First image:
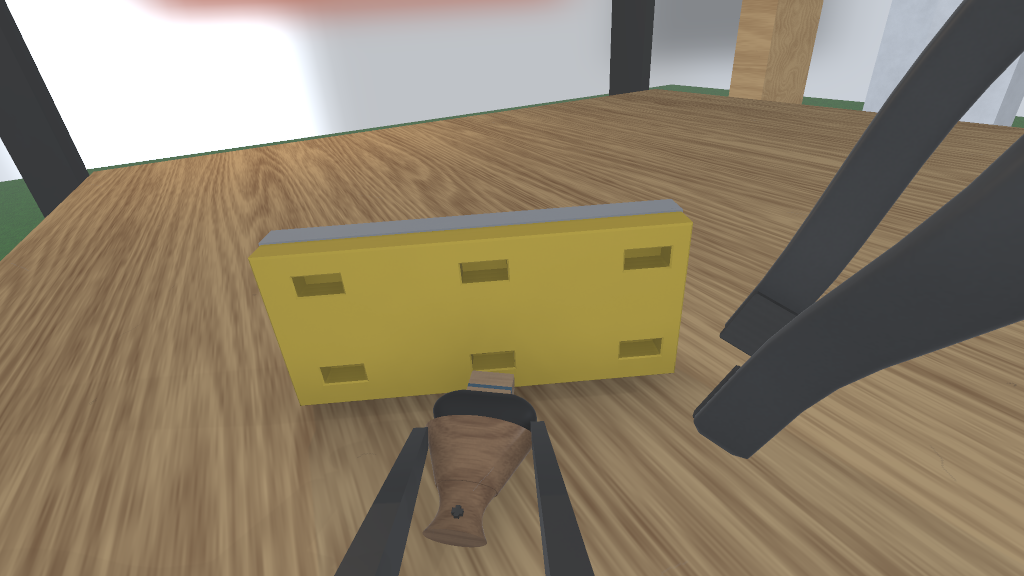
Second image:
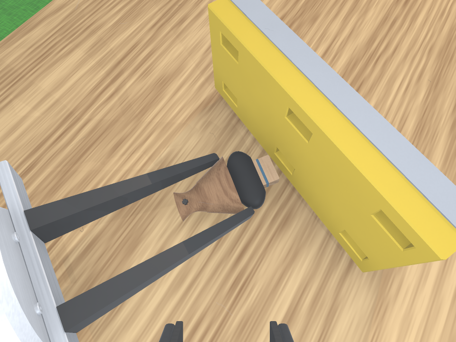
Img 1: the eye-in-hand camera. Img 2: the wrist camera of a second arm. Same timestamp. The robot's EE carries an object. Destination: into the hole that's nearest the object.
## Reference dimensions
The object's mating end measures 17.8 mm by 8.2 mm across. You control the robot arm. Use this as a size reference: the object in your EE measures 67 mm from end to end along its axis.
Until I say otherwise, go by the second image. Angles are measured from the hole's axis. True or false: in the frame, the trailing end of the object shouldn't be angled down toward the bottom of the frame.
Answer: False
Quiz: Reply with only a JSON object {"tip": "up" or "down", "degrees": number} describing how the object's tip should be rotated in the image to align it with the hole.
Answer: {"tip": "up", "degrees": 10.3}
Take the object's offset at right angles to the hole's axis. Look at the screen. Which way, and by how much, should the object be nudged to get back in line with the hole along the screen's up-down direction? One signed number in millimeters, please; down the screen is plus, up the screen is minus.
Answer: -0.7 mm
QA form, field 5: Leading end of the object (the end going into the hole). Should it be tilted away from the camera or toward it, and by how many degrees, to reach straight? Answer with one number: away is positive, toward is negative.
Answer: 10.4°
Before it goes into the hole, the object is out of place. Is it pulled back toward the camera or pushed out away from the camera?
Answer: Pushed out
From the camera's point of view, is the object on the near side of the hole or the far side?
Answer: The far side.
